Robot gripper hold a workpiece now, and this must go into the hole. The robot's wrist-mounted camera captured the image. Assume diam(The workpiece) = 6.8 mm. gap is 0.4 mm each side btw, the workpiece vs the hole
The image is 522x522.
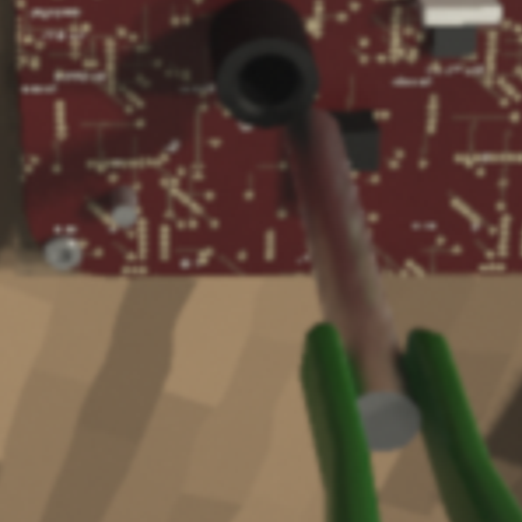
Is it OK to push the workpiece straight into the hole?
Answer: Not yet. Tilt the workpiece's back end 3° away from the camera, pivoting on its leading end. Shift the workpiece 3.7 mm left and 6.2 mm toward the camera. Then guide it straight in.
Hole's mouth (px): [268, 84]
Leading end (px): [311, 132]
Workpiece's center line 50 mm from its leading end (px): [370, 371]
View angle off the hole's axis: 29°
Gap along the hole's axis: 3.7 mm
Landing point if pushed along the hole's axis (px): [307, 118]
